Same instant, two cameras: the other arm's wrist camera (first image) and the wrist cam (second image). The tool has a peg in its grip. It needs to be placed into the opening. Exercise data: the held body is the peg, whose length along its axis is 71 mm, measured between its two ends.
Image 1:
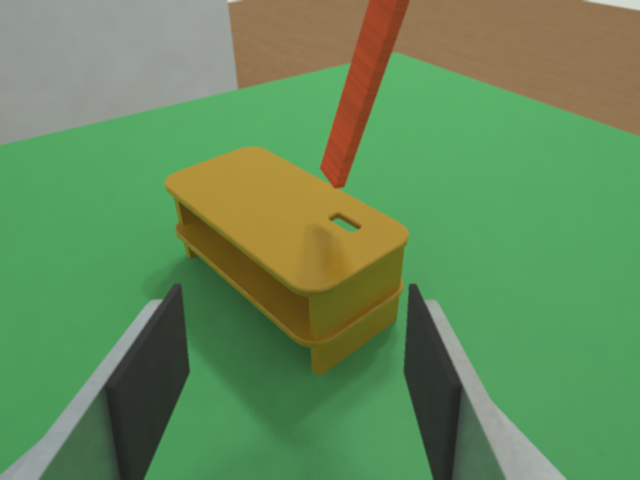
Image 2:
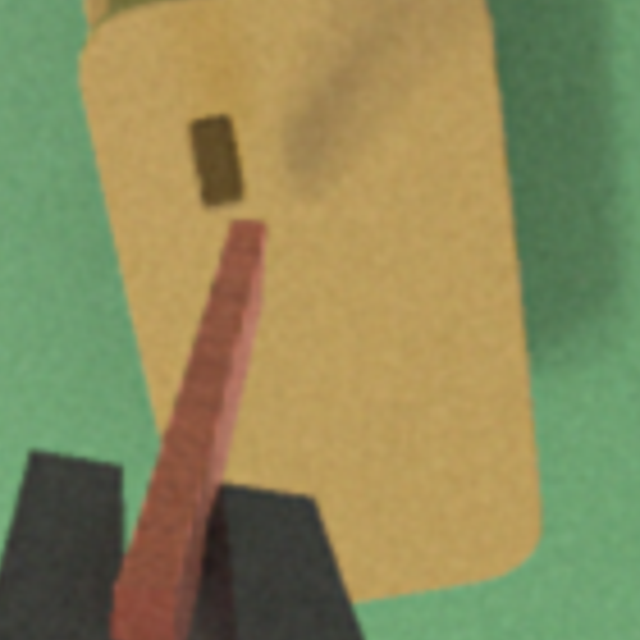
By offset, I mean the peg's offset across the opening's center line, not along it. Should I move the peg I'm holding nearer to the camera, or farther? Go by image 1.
I should move it nearer.
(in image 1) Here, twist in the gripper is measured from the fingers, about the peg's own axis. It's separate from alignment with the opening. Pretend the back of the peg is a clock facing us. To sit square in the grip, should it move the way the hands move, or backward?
It should move the way the hands move, 9.6°.
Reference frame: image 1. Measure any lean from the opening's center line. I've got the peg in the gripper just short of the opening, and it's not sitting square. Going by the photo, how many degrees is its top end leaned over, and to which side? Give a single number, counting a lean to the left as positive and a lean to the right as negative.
-14.7°
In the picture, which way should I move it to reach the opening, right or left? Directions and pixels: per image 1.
right
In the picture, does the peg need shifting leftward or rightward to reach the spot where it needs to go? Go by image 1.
It needs shifting rightward.
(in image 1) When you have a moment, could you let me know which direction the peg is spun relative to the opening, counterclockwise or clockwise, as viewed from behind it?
Clockwise
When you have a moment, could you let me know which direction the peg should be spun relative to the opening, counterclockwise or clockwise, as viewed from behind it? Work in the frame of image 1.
Counterclockwise
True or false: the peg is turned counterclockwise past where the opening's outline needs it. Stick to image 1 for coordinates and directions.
False
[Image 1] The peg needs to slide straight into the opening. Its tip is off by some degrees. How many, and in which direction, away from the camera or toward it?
8.5 degrees, away from the camera.
